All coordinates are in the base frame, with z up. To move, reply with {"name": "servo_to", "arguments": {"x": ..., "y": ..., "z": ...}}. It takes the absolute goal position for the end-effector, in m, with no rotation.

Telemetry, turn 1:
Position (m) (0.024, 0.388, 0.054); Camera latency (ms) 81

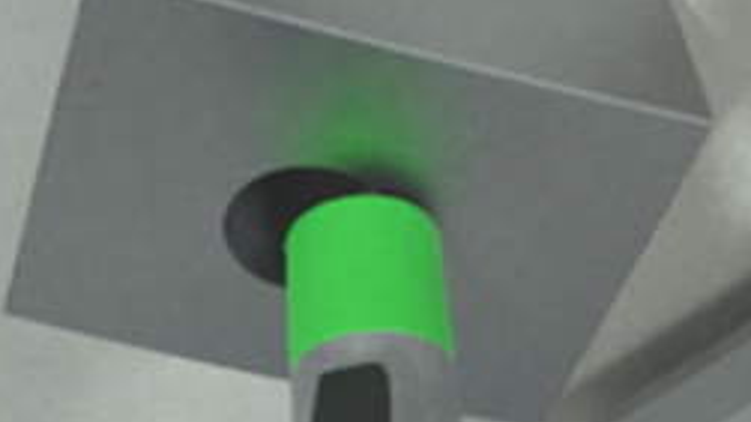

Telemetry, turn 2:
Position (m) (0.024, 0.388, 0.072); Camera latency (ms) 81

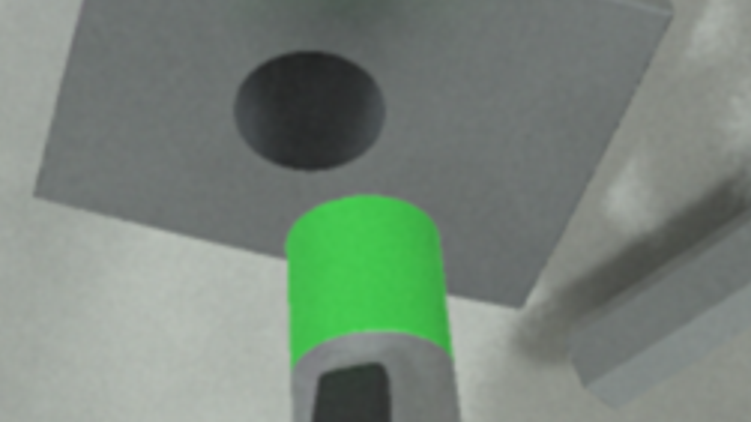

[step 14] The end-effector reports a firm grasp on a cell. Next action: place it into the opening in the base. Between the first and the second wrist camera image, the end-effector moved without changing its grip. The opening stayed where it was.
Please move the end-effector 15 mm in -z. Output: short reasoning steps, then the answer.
Now at (0.024, 0.388, 0.072)
Move by (0.000, 0.000, -0.015)
x: 0.024 + 0.000 = 0.024
y: 0.388 + 0.000 = 0.388
z: 0.072 - 0.015 = 0.057
=> {"name": "servo_to", "arguments": {"x": 0.024, "y": 0.388, "z": 0.057}}

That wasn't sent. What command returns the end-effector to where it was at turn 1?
{"name": "servo_to", "arguments": {"x": 0.024, "y": 0.388, "z": 0.054}}
